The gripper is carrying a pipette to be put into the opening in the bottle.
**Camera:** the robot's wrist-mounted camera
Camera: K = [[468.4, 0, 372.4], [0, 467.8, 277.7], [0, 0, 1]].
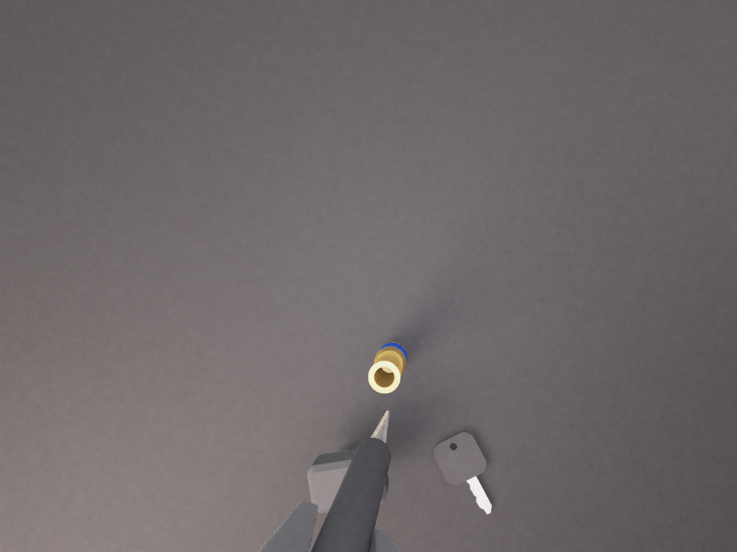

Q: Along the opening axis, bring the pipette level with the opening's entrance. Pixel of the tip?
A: [389, 405]

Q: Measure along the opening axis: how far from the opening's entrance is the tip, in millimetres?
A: Hard to tell when looking along the axis: about 10 to 30 mm. A look from the side would settle it.

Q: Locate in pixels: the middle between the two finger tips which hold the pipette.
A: [341, 528]

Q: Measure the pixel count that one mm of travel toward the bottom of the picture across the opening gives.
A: 2.5

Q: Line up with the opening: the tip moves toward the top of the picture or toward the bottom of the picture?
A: Up

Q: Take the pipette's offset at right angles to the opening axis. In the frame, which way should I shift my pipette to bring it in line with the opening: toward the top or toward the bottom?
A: top

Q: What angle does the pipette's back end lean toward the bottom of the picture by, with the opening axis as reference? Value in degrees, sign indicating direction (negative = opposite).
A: 3.5

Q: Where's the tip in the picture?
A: [387, 412]

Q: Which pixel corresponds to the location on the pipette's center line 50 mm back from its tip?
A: [369, 465]

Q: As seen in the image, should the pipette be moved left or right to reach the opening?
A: Left

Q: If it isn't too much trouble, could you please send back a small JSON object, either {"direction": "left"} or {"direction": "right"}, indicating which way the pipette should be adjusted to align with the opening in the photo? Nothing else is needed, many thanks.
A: {"direction": "left"}

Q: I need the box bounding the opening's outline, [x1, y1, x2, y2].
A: [373, 366, 394, 387]

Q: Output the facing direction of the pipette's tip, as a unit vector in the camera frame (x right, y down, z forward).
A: [0.13, 0.00, 0.99]

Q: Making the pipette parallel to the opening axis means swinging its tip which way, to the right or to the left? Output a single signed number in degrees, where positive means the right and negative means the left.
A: -2.4

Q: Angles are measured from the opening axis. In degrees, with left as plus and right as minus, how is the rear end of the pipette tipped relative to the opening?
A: +2.4°

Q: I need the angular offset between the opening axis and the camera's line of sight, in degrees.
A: 9.4 degrees

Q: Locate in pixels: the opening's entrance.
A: [384, 377]

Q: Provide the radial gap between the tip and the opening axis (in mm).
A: 11.5 mm
